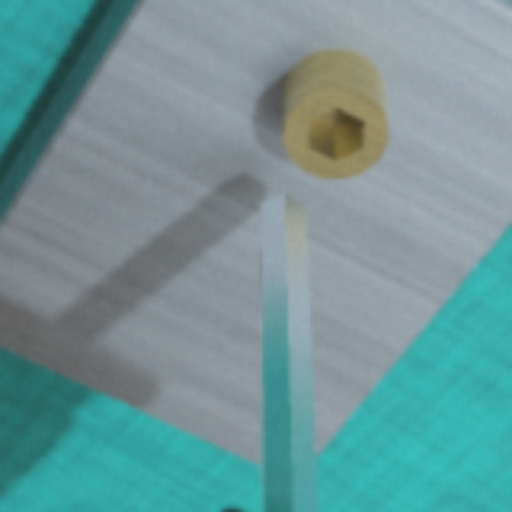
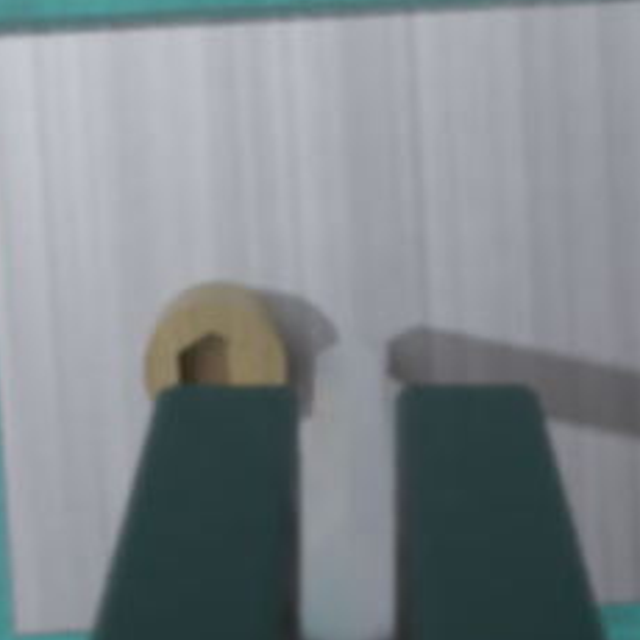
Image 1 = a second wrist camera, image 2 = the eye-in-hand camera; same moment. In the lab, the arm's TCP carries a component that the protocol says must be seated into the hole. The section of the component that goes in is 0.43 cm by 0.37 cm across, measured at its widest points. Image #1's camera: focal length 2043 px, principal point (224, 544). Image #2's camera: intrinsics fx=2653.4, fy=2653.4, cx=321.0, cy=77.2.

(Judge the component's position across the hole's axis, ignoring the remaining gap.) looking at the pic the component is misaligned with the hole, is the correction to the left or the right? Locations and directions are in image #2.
to the left
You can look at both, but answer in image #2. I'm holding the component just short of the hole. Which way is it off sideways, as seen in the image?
Right.
